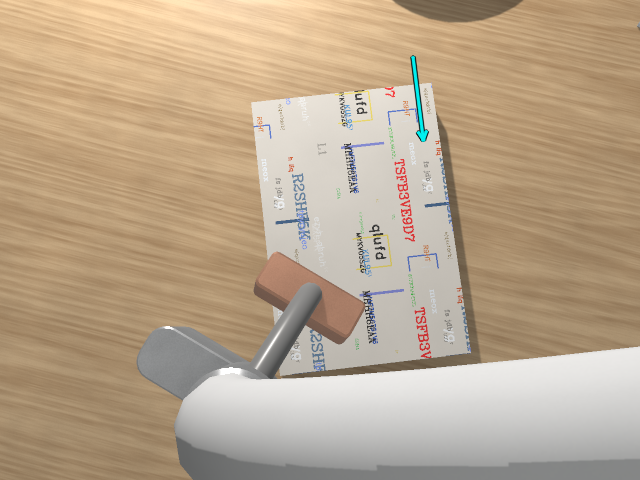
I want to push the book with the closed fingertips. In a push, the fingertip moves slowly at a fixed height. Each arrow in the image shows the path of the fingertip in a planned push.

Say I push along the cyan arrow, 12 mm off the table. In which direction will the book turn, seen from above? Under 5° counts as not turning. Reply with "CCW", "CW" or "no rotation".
CW
